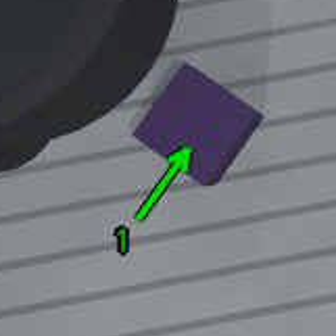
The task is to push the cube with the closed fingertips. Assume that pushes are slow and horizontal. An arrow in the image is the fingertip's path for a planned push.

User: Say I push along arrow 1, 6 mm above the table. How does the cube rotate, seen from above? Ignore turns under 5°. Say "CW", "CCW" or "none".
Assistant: none
